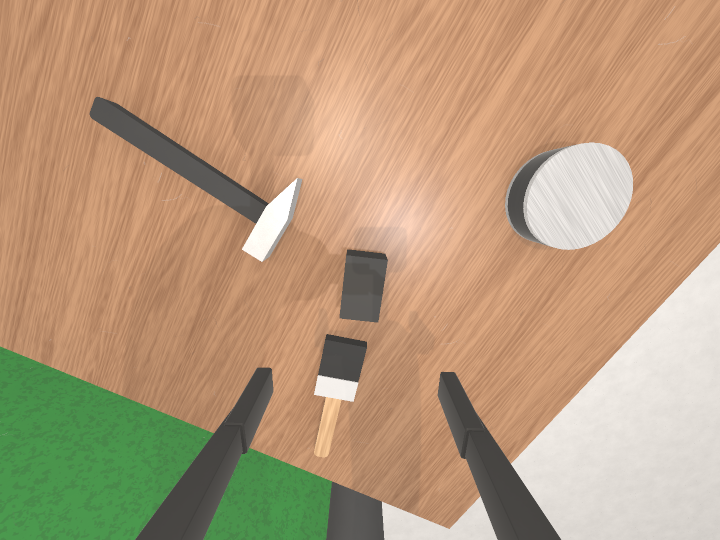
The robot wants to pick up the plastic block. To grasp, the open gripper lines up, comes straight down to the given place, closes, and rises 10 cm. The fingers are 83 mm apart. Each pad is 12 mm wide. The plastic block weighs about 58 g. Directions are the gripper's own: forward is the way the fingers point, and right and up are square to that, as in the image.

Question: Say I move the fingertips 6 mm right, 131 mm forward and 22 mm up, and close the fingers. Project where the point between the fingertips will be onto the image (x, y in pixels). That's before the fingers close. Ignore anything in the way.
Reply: (364, 268)

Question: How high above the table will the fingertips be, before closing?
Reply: 19 mm

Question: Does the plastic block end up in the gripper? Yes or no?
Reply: Yes

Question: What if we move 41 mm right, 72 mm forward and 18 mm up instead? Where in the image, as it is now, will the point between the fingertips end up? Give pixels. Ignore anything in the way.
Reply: (414, 296)

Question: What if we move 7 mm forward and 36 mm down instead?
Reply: (354, 427)

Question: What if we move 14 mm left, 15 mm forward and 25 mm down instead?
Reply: (332, 400)

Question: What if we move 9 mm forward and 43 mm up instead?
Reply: (358, 294)

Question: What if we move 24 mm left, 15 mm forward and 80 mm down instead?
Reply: (316, 470)

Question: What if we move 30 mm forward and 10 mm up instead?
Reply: (357, 334)

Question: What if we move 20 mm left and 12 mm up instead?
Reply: (315, 361)

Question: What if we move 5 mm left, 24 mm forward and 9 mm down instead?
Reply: (348, 367)
